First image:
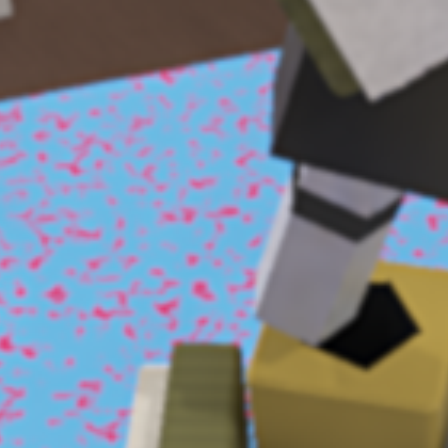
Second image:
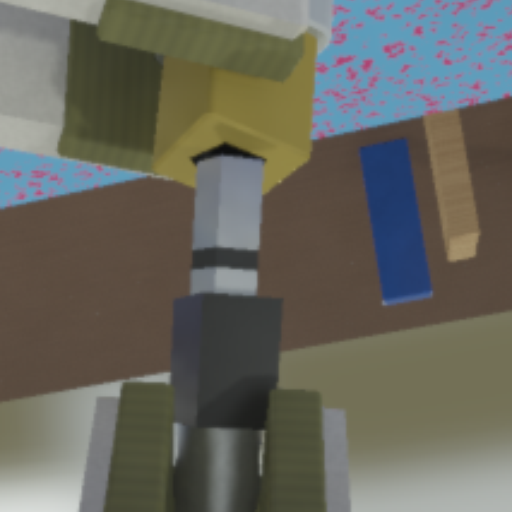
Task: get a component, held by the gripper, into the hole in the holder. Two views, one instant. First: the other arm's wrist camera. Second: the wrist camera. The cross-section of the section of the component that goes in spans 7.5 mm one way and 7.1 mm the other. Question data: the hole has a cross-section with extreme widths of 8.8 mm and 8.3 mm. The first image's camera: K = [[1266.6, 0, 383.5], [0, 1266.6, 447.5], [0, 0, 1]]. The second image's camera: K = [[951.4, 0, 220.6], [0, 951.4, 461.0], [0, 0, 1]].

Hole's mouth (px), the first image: x=359, y=322
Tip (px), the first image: x=298, y=308
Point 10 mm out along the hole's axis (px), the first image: x=358, y=221
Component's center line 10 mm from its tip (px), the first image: x=341, y=195
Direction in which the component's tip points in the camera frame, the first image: [-0.32, 0.65, 0.69]
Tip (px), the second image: x=233, y=163
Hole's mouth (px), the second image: x=229, y=165
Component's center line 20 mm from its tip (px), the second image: x=223, y=350
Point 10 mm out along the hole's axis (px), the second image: x=221, y=246
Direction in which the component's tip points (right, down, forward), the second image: [0.05, -0.99, -0.09]
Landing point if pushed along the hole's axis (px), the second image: x=235, y=144
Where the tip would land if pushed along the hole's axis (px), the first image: x=300, y=330

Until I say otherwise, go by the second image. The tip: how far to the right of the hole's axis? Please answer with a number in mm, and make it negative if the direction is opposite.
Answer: +0.5

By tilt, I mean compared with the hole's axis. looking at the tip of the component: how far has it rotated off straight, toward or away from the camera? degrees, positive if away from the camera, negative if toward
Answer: -19.8°

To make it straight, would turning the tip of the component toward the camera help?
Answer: No

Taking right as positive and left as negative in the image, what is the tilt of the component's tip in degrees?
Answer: -2.0°

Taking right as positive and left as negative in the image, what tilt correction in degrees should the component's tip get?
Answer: 2.0°

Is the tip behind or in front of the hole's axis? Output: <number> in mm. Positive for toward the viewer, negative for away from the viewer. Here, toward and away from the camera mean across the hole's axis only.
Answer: +4.3

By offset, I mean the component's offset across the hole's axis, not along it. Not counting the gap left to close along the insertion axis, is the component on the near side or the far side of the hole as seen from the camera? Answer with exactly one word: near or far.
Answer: near

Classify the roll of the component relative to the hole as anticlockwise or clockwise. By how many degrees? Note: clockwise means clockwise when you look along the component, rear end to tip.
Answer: Anticlockwise, 11.5 deg

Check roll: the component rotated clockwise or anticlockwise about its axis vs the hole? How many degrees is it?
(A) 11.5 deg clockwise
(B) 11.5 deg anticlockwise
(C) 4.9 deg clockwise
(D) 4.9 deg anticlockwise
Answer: B

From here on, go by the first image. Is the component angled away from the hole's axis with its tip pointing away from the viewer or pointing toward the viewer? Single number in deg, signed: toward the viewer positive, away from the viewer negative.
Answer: +7.1

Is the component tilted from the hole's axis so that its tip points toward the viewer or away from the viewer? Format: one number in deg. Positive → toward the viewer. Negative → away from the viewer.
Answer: +7.1
